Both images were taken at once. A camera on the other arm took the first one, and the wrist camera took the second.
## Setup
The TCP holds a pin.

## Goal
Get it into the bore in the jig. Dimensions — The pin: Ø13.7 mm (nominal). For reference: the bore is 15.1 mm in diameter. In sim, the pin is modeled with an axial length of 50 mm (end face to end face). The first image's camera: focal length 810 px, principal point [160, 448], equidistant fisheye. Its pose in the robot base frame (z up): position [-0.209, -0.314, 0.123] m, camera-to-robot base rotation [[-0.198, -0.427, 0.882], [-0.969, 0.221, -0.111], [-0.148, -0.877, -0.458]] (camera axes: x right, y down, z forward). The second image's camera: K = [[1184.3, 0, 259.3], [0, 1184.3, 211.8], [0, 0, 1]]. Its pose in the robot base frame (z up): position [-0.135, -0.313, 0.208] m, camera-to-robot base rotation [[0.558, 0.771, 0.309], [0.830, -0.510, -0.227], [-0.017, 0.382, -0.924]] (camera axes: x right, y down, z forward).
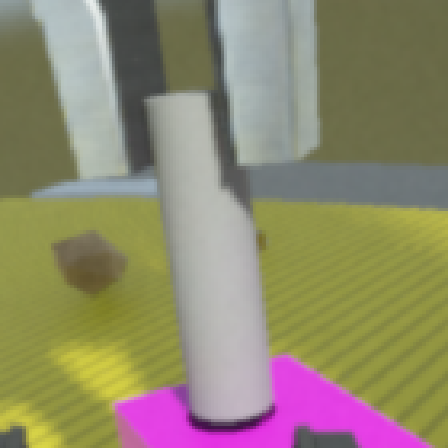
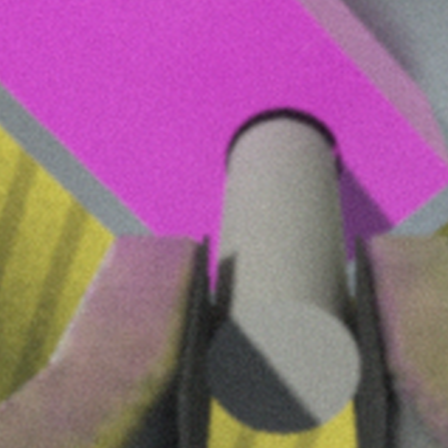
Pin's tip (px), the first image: [231, 402]
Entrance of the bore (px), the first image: [230, 412]
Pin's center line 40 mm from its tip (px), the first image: [199, 157]
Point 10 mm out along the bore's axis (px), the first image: [223, 356]
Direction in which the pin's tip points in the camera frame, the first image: [0.15, 0.88, 0.46]
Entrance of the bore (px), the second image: [283, 163]
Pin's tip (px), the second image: [281, 171]
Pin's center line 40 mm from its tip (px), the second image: [282, 318]
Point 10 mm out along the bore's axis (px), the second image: [283, 192]
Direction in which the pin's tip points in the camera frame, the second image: [0.02, -0.38, 0.92]
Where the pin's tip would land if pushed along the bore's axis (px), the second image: [281, 166]
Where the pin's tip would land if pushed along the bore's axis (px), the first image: [233, 411]

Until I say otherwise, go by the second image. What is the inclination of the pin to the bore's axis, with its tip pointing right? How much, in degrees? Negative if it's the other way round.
0

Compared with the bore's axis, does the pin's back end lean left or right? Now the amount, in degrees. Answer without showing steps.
0°
